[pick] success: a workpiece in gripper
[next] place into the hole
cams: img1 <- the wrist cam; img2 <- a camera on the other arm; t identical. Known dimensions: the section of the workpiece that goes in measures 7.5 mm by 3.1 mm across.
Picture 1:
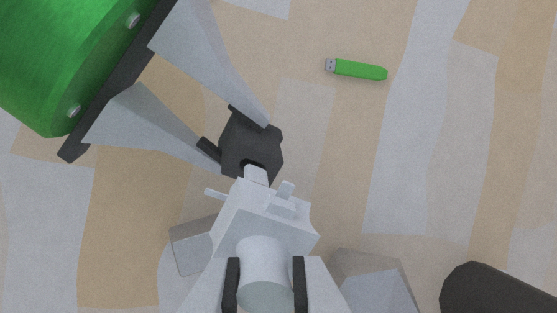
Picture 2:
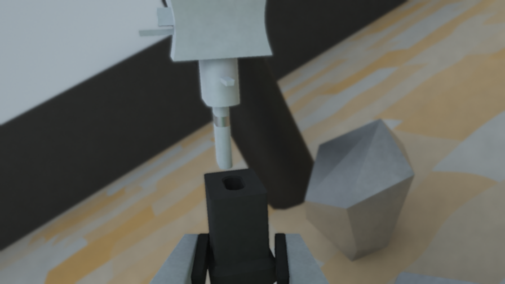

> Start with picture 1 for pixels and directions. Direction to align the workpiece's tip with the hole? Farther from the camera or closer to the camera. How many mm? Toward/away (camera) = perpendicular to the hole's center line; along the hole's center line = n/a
Farther, 1.6 mm
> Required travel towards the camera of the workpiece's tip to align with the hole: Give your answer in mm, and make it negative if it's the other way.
-1.6
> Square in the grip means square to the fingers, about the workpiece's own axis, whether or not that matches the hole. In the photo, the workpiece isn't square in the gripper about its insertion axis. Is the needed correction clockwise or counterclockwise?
Counterclockwise
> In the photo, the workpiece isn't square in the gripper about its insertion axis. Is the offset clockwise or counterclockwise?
Clockwise
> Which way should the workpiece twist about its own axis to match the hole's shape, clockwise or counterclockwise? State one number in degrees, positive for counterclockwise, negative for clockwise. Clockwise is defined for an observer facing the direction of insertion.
-1.2
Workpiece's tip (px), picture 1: (255, 170)
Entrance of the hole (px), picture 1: (252, 167)
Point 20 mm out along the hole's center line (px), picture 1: (255, 203)
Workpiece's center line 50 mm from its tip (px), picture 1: (266, 292)
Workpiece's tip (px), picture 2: (224, 164)
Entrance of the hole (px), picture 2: (233, 182)
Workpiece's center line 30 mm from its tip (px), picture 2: (214, 29)
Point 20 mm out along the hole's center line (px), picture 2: (227, 98)
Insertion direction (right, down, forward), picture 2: [0.05, 0.96, 0.27]
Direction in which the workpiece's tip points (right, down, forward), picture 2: [0.05, 0.96, 0.27]
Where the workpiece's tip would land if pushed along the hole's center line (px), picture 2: (225, 183)
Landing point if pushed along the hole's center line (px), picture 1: (254, 163)
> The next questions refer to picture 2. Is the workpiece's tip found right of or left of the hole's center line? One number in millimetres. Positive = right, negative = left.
-1.8
